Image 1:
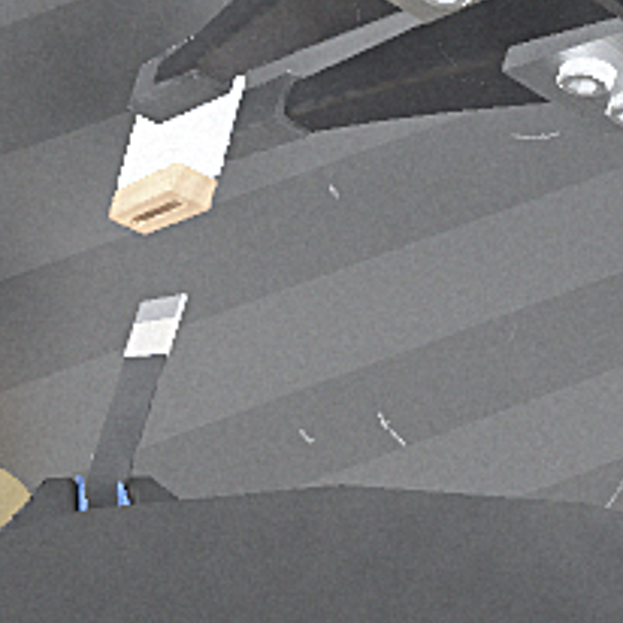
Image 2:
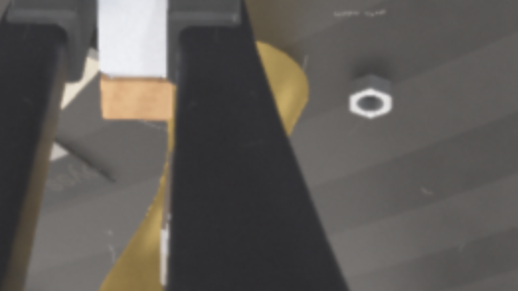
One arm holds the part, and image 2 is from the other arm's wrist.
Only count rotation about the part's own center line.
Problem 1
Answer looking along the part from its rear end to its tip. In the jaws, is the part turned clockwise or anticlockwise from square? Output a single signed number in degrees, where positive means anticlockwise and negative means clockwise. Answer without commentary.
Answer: -21.1
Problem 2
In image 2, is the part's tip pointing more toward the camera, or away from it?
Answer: Toward
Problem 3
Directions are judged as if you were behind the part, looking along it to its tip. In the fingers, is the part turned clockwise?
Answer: Yes
